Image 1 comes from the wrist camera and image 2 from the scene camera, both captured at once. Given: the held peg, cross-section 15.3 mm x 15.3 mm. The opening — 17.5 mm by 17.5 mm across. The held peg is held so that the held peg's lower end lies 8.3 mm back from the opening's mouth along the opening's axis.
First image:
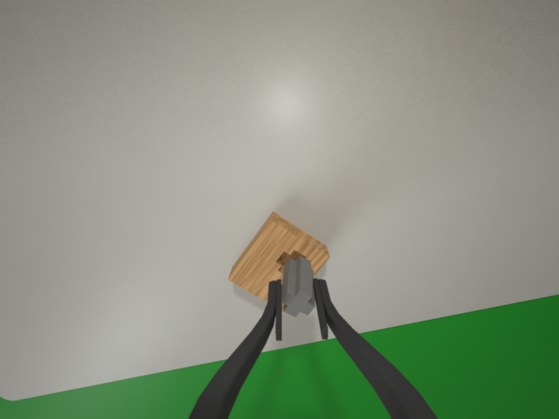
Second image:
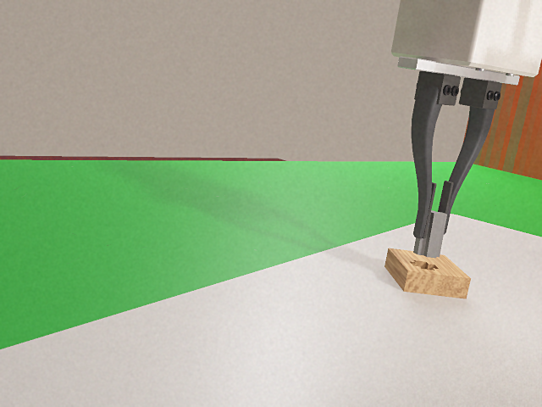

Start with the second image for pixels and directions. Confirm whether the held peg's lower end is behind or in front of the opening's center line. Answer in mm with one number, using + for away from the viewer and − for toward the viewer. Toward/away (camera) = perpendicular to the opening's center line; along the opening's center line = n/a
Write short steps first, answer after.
The second image: leading end at [426, 254], opening at [424, 265]
The first image: leading end at [298, 267], opening at [291, 264]
Let g be the gap along the axis, d the offset away from the second image's camera, and s the offset to the right in the second image
s ≈ 0.0 mm
In the second image it looks 6.8 mm out along the axis: 0.97 g + 0.26 d = 6.8
In the first image it looks 3.9 mm across the axis (right is positive): -0.84 d - 0.54 s = 3.9
Solving: g = 8.3 mm, d = -4.6 mm
=> -4.6
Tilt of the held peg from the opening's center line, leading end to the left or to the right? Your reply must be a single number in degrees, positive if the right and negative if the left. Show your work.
Leading end at [426, 254]
20 mm back along its center line: [431, 224]
If it were straight, that would be at [432, 225]
The difference has a component of 1.1 px to the left
At about 1.62 px/mm, that's 1.1 / 1.62 = 0.7 mm
Its rear end leans asin(0.7 / 20) = 2° that way, so its leading end points to the right
=> 2
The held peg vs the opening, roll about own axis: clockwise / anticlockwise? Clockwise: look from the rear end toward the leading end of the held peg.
Anticlockwise
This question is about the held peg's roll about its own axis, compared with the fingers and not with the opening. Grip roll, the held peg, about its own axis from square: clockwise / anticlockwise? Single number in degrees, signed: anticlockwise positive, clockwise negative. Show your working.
Across its leading end, its midline runs from [415, 253] to [437, 256]
Square in the fingers, that would run from [419, 255] to [433, 254]
So it's rolled about 31° clockwise
=> -31
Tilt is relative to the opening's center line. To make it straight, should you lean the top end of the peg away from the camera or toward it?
toward
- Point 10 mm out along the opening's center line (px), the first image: [291, 273]
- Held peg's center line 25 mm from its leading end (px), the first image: [297, 299]
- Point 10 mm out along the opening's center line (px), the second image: [427, 250]
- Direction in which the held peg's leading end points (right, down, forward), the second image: [-0.14, 0.98, 0.12]
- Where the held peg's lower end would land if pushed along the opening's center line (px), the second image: [423, 267]
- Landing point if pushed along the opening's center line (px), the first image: [298, 260]
